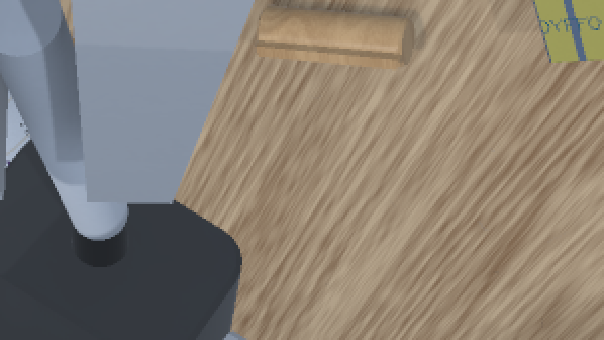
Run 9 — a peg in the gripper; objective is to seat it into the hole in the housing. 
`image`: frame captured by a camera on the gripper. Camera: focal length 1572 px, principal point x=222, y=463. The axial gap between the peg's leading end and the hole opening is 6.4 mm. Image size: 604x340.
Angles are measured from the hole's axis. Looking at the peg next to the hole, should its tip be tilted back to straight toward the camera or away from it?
Its tip should be tilted back toward the camera.
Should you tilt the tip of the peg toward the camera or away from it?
toward
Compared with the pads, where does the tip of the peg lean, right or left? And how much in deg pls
right, 5°
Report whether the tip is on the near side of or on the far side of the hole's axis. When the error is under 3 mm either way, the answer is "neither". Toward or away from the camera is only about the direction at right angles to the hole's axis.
neither
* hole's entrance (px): x=100, y=240
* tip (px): x=99, y=211
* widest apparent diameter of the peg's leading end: 58 px
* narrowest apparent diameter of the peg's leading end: 56 px
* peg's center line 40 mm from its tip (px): x=40, y=66
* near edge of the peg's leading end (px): x=100, y=240
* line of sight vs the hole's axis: 25°
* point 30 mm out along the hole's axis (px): x=95, y=88
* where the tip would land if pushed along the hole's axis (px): x=100, y=239
